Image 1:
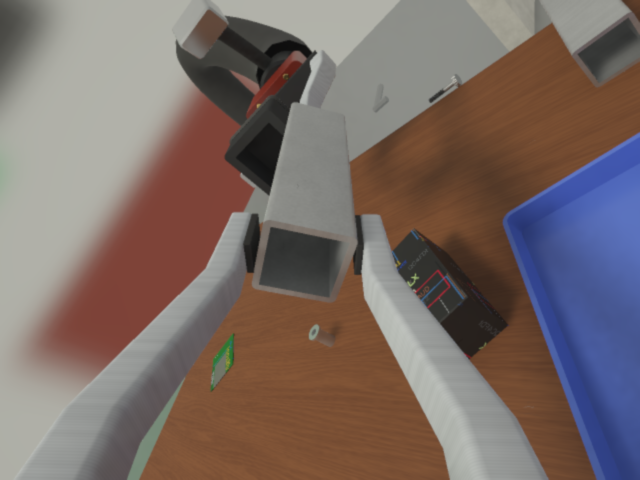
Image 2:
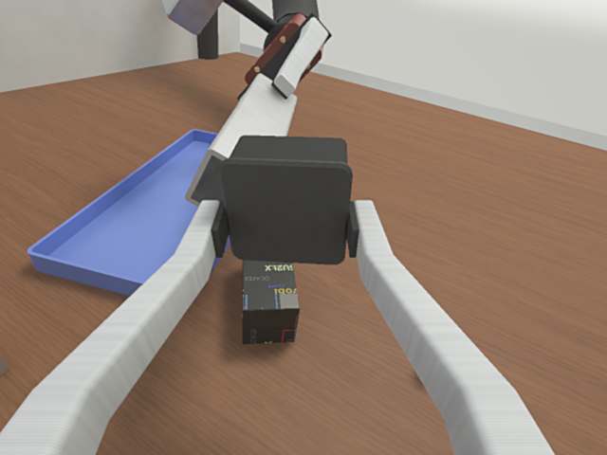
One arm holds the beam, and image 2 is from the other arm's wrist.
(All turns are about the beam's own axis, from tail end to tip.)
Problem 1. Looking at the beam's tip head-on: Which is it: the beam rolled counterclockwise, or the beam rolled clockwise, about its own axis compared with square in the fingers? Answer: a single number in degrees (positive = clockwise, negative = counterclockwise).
-13

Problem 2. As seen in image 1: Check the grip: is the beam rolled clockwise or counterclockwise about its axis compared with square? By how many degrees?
Clockwise, 13°
